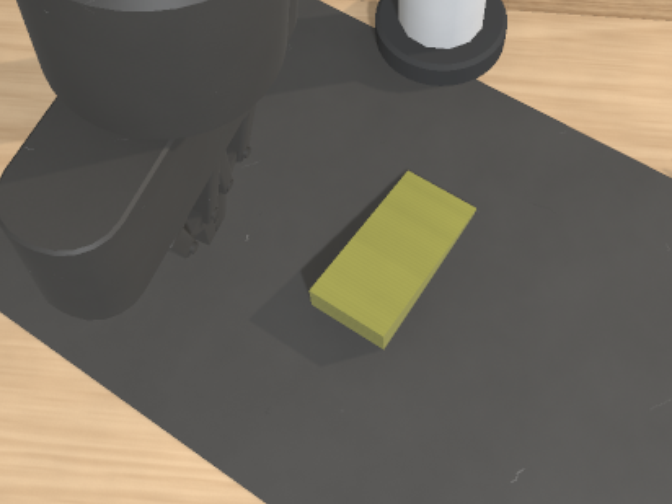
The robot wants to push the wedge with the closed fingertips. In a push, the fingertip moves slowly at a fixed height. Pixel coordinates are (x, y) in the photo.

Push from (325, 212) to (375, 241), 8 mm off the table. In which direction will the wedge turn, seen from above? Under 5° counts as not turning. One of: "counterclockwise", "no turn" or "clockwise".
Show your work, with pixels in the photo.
In the photo, it goes mostly right.
The center of mass is at (384, 268).
The push's line passes above the center of mass.
Pushing right, above the center of mass, turns it clockwise.
Answer: clockwise
